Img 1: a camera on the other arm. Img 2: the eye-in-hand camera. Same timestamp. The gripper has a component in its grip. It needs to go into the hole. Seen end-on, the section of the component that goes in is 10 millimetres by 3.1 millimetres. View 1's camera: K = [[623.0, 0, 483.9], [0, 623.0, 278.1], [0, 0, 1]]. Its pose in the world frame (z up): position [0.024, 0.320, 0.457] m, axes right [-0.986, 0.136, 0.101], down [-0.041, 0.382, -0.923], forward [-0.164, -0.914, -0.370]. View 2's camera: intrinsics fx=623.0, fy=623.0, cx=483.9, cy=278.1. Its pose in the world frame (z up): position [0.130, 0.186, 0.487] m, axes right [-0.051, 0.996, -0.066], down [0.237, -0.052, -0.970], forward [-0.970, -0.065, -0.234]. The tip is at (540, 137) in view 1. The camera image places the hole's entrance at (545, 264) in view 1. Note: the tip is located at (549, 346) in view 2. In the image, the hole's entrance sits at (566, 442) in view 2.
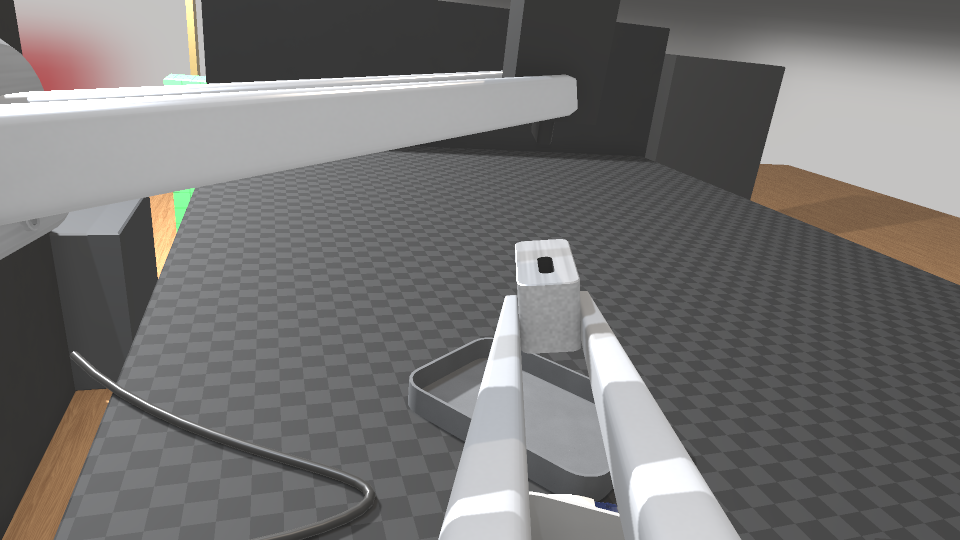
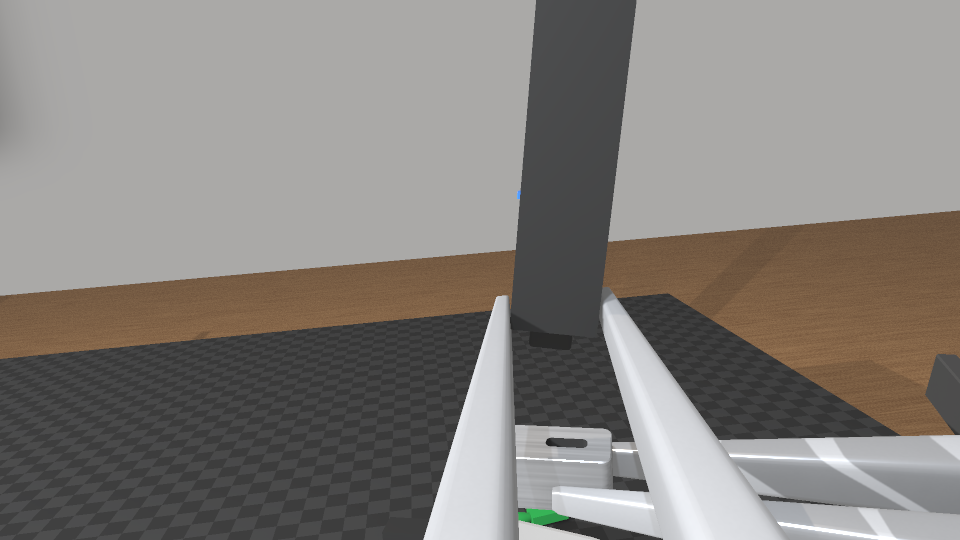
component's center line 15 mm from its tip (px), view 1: (552, 63)
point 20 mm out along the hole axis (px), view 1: (541, 175)
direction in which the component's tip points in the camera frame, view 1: [-0.11, 0.86, 0.49]
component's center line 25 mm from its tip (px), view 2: (560, 241)
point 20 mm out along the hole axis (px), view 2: (562, 374)
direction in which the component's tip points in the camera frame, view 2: [-0.07, 0.97, 0.25]
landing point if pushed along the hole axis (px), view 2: (556, 441)
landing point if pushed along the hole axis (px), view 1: (545, 260)

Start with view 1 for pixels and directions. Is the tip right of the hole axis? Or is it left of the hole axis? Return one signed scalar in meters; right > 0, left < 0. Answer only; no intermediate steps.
0.0001

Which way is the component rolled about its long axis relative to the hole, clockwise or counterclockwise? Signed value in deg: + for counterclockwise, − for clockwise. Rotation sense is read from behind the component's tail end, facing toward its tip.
6.1

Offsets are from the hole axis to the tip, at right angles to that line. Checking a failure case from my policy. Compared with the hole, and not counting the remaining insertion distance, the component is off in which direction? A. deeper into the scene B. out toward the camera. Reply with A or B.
A

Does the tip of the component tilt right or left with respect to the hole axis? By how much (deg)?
11.0° left

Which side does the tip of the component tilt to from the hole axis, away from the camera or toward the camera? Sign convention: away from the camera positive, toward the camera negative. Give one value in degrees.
7.1

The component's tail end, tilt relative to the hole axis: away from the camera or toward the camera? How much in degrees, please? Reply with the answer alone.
7.1° toward
